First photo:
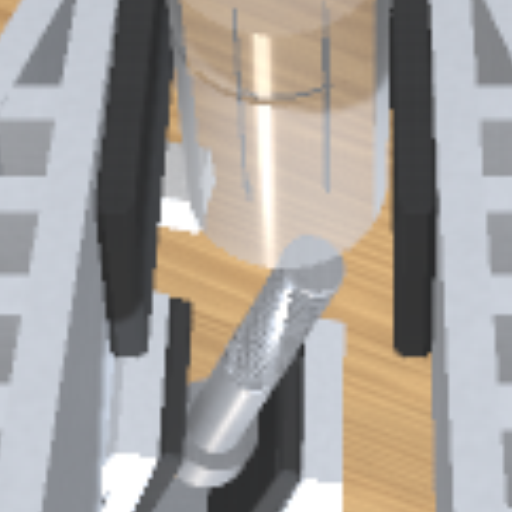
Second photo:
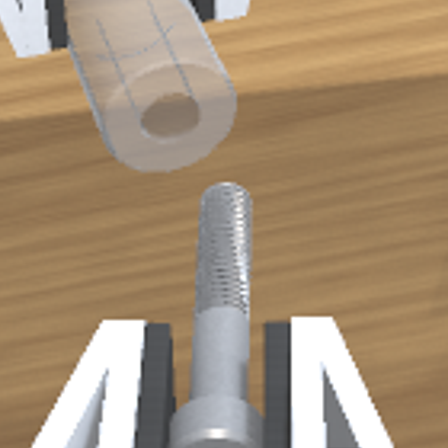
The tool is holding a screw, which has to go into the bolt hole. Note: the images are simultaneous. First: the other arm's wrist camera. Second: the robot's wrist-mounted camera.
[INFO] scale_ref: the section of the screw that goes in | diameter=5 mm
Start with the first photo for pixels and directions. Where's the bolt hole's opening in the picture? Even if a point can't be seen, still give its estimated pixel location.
(287,178)
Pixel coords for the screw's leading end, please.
(314,264)
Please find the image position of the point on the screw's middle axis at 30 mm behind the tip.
(207,434)
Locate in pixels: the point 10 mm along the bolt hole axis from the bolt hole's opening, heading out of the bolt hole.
(290,250)
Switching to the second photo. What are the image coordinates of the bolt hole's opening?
(171,118)
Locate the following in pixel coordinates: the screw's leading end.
(225,201)
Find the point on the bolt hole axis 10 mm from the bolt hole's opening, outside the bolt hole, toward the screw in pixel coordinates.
(198,179)
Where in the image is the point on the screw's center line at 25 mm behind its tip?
(218,401)
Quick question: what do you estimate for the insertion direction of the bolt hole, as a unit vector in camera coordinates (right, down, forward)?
[-0.35, -0.53, 0.77]
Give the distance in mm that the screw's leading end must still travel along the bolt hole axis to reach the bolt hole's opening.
13.3 mm
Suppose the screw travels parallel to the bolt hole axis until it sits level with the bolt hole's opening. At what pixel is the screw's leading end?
(188,119)
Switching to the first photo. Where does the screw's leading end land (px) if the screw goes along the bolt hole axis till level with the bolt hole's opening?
(312,170)
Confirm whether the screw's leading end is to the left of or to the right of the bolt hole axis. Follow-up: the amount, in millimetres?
right, 1.8 mm
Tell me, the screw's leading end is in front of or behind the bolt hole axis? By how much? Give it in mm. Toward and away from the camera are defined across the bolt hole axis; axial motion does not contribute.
behind, 0.5 mm
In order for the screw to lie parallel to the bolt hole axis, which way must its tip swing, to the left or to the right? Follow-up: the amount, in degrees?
left, 18 degrees
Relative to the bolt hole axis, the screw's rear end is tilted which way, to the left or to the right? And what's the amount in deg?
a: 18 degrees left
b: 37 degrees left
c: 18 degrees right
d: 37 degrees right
a
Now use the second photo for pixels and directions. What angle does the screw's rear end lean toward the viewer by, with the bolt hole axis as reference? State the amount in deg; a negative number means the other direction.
6
